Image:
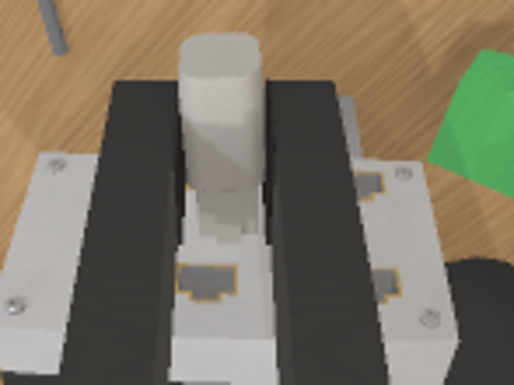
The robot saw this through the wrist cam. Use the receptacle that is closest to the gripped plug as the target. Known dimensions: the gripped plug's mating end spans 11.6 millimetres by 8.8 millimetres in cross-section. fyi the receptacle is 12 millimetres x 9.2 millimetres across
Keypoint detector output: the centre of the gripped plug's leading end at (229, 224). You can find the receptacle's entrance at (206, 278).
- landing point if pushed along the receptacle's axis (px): (229, 284)
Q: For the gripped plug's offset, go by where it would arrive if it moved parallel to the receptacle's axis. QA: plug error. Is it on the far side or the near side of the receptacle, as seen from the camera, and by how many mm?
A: Near side, 1.7 mm
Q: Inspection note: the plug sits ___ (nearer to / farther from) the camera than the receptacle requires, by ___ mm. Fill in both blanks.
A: Nearer to, 1.7 mm
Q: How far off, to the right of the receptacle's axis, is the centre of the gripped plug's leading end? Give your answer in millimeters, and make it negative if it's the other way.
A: 4.8
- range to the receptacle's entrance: 17.0 cm
